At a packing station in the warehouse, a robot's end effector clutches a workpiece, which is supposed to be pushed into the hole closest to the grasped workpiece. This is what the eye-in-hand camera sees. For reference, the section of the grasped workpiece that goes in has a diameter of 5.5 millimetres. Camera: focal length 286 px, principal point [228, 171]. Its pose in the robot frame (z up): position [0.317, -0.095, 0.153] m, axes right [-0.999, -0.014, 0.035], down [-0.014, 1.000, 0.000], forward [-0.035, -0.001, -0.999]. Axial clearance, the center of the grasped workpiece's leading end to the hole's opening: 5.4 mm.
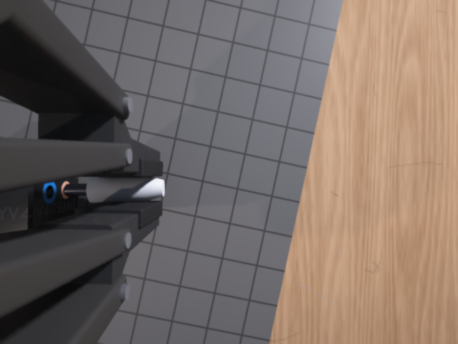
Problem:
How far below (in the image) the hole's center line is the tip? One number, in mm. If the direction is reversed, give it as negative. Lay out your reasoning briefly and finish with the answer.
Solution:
Tip at [65, 190], hole at [49, 192]
Gap along the axis ≈ 5.4 mm
Pushed straight in, it lands at [52, 189]
Its miss has a component of 2.1 px toward the top of the picture
Scale that way ≈ 2.34 px/mm
Offset = 2.1 / 2.34 = 0.9 mm
Answer: -0.9
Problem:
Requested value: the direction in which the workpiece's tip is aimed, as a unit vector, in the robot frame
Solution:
[1.00, 0.03, 0.04]
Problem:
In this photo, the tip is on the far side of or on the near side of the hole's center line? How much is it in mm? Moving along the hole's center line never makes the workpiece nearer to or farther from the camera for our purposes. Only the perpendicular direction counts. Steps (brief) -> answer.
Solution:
Tip at [65, 190], hole at [49, 192]
Gap along the axis ≈ 5.4 mm
Pushed straight in, it lands at [52, 189]
Its miss has a component of 3.0 px to the far side
Scale that way ≈ 1.35 px/mm
Offset = 3.0 / 1.35 = 2.2 mm
Answer: Far side, 2.2 mm
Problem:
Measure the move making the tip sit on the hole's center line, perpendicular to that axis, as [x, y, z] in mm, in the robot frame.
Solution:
[0.0, 0.7, 2.3]
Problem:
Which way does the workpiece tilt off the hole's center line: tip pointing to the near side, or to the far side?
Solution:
Near side
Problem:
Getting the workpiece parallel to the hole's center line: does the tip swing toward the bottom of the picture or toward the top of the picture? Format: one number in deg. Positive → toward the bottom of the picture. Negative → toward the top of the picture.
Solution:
-2
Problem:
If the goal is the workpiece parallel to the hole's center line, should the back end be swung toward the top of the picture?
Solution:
No
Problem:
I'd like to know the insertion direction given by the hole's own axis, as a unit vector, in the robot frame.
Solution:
[1.00, 0.00, 0.00]
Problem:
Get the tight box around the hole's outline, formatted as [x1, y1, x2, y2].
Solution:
[45, 185, 53, 198]
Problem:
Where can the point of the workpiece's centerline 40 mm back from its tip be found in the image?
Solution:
[159, 188]
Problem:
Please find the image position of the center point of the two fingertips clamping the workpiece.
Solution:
[136, 188]
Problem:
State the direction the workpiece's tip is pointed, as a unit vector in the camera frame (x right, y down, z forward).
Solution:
[-1.00, 0.02, -0.07]
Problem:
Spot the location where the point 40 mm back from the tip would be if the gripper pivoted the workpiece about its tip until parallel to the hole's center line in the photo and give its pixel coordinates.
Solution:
[158, 191]
